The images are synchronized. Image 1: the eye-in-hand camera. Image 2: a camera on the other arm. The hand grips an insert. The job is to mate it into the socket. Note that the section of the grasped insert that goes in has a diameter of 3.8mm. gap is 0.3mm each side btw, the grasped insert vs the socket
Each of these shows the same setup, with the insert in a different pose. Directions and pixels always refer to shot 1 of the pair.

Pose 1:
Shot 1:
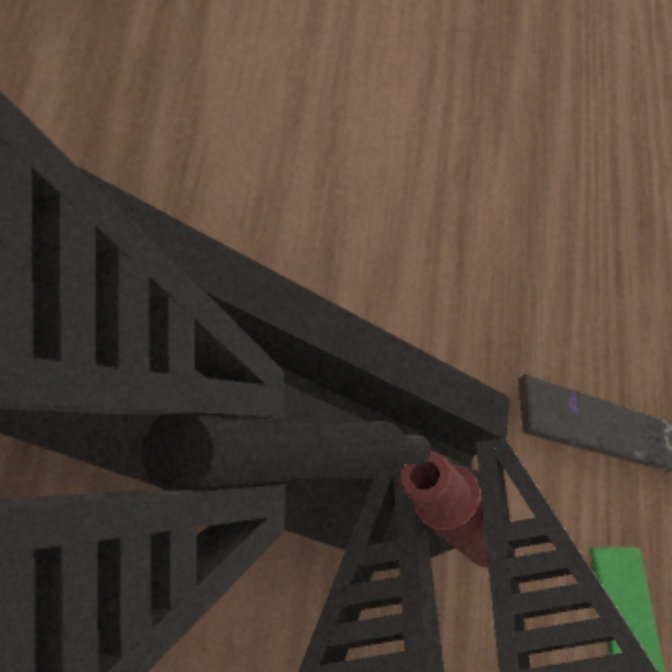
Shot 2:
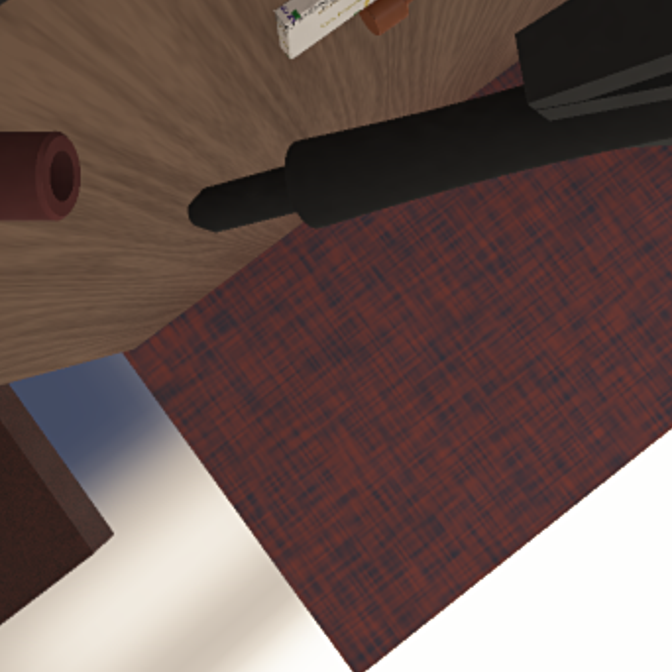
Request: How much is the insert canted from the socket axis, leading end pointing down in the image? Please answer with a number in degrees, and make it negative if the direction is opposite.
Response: -18
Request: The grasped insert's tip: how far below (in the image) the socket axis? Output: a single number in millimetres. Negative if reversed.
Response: 0

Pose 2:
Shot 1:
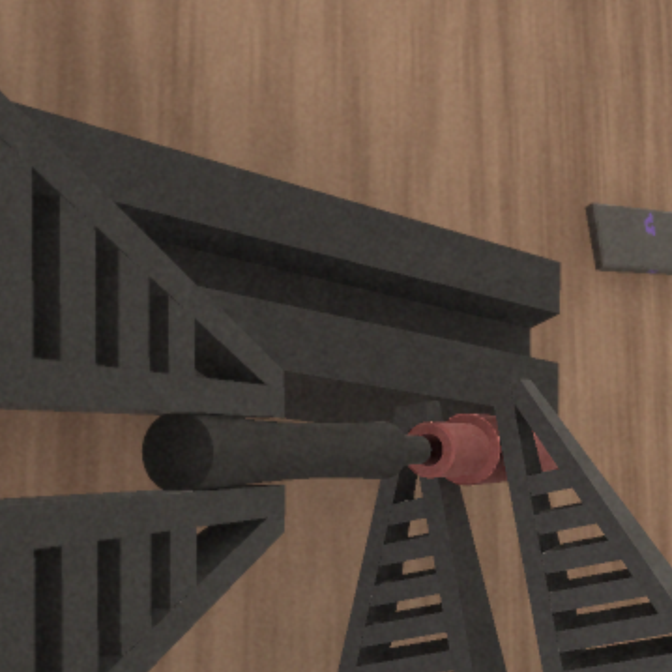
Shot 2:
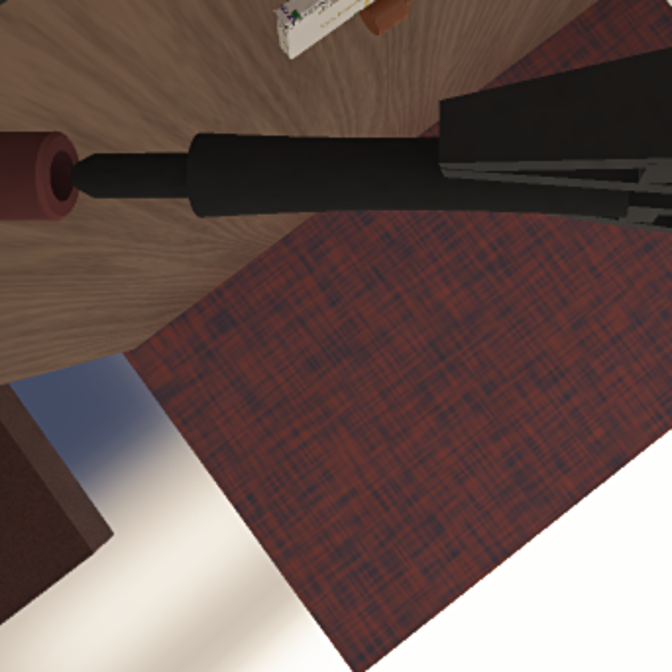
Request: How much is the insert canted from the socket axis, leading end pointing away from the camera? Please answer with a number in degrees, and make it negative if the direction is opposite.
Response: 0
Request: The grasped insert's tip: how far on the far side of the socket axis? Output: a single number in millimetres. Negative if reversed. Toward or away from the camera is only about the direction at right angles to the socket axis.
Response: 0
